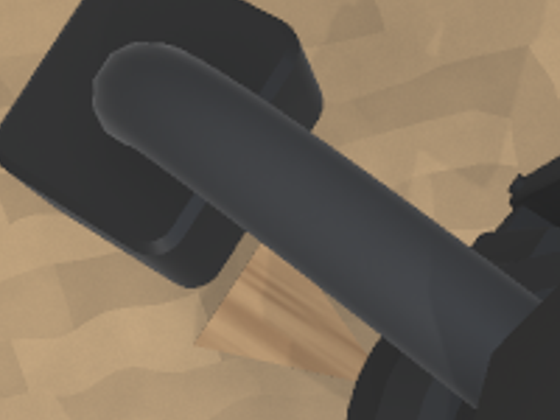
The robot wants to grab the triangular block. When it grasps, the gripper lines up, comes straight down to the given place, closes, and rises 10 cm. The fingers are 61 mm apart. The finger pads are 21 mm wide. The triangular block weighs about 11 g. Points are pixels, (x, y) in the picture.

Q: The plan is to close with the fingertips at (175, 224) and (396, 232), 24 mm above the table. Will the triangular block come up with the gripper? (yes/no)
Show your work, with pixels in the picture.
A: Way in: clear.
Between the pads: nothing. They close 7 mm short of it.
Answer: no
